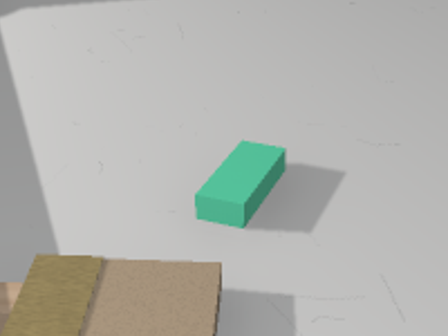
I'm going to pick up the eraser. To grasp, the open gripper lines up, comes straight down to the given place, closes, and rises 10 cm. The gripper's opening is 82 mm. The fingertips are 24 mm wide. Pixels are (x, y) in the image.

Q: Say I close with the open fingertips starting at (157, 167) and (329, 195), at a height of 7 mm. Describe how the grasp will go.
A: It's held firmly, and lifts cleanly.
